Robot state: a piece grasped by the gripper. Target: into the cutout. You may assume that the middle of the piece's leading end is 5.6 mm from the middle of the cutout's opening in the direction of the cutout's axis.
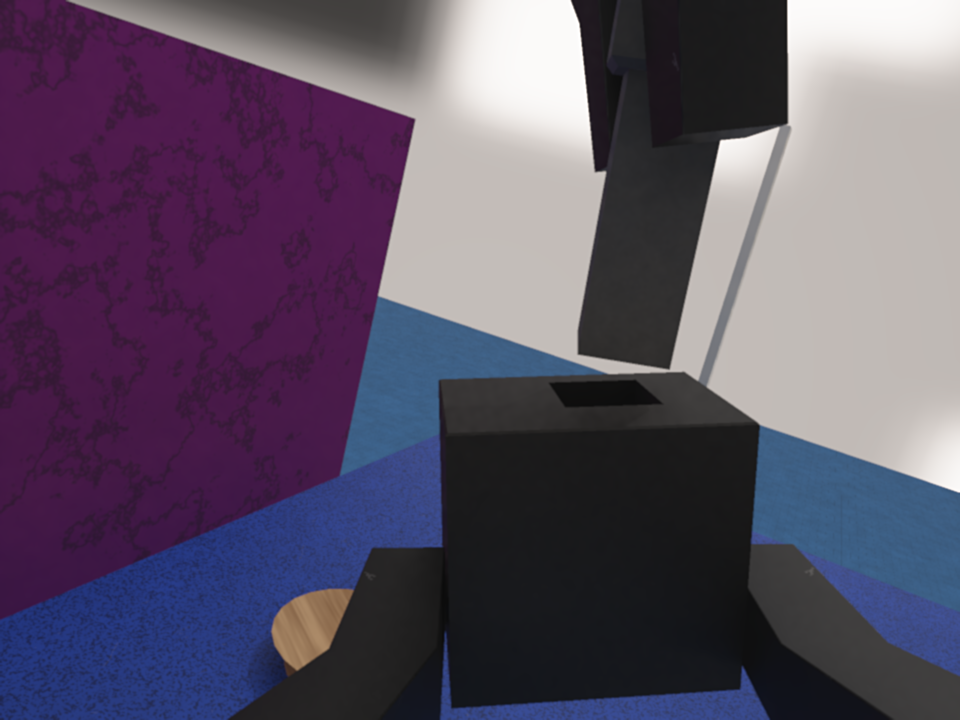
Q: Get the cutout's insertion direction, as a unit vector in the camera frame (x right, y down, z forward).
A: [0.01, 0.97, 0.22]
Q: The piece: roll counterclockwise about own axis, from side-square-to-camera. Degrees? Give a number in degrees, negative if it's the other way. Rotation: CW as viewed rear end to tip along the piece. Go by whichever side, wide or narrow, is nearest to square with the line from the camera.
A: 6.0
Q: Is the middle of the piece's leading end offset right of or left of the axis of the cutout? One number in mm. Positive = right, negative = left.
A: 2
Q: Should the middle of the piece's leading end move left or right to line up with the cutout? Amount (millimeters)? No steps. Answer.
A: left, 2 mm
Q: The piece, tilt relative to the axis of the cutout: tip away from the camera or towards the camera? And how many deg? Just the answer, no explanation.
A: away, 3.6°
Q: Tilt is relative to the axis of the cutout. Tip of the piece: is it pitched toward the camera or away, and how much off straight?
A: Away, 3.6°
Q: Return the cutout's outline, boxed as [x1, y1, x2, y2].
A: [548, 379, 663, 407]
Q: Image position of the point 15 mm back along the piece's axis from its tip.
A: x=643, y=236
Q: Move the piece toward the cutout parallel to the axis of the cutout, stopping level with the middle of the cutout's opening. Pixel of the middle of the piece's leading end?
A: x=619, y=390
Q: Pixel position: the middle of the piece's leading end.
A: x=620, y=349
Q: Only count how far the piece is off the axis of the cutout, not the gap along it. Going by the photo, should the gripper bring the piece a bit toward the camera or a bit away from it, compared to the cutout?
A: A bit toward the camera, 2 mm.
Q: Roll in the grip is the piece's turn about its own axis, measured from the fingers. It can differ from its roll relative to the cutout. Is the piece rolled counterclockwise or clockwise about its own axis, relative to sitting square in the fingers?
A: clockwise
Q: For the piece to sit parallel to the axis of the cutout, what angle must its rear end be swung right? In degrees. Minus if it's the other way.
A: -9.0
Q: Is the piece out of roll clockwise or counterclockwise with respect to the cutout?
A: clockwise
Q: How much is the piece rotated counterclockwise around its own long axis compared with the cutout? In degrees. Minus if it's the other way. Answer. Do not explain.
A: -11.6
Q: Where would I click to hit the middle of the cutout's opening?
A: x=602, y=392
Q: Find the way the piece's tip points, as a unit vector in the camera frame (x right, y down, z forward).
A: [-0.13, 0.94, 0.31]
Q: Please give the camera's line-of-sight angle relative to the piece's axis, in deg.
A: 74.7°
